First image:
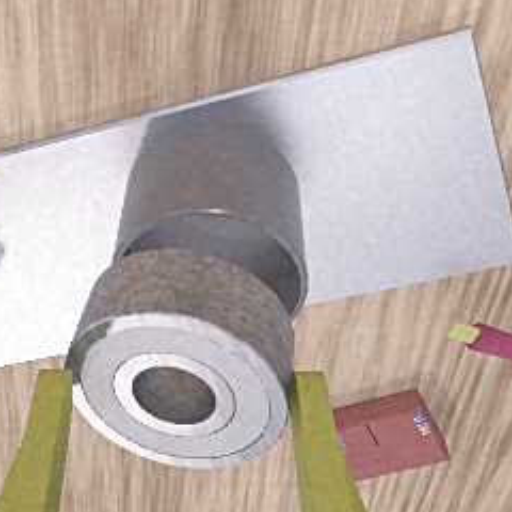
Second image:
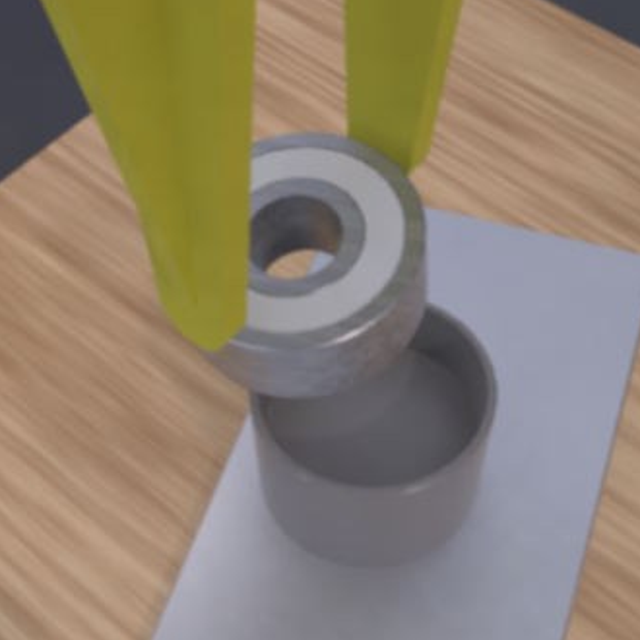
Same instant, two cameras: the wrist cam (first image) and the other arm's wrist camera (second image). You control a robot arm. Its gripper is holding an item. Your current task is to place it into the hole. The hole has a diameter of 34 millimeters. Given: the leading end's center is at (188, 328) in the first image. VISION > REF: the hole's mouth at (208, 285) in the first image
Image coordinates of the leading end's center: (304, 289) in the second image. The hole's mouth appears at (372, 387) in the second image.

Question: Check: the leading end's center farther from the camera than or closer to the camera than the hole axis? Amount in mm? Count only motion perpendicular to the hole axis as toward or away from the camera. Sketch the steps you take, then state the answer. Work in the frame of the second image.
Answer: The second image: leading end at (304, 289), hole at (372, 387)
The first image: leading end at (188, 328), hole at (208, 285)
Let g be the gap along the axis, d the offset away from the second image's camera, and s the offset to the right in the second image
s ≈ -9.4 mm
In the second image it looks 13.0 mm out along the axis: 0.57 g + 0.82 d + 0.04 s = 13.0
In the first image it looks 6.4 mm out along the axis: 0.74 g - 0.42 d + 0.52 s = 6.4
Solving: g = 17.6 mm, d = 4.1 mm
=> farther, 4.1 mm
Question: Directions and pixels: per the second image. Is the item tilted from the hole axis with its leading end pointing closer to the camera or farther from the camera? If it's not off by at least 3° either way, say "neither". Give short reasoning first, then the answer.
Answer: Leading end at (304, 289)
10 mm back along its center line: (295, 245)
If it were straight, that would be at (302, 238)
The difference has a component of 5.9 px closer to the camera
At about 6.03 px/mm, that's 5.9 / 6.03 = 1.0 mm
Its tail end leans asin(1.0 / 10) = 6° that way, so its leading end points farther from the camera
=> farther
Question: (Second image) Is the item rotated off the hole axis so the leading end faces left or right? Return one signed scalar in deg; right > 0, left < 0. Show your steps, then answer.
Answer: Leading end at (304, 289)
10 mm back along its center line: (295, 245)
If it were straight, that would be at (302, 238)
The difference has a component of 6.8 px left
At about 7.83 px/mm, that's 6.8 / 7.83 = 0.9 mm
Its tail end leans asin(0.9 / 10) = 5° that way, so its leading end points right
=> 5
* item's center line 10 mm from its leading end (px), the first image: (176, 384)
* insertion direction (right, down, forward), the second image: [0.06, 0.46, 0.88]
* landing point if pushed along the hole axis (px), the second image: (308, 365)
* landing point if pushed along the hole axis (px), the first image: (194, 245)
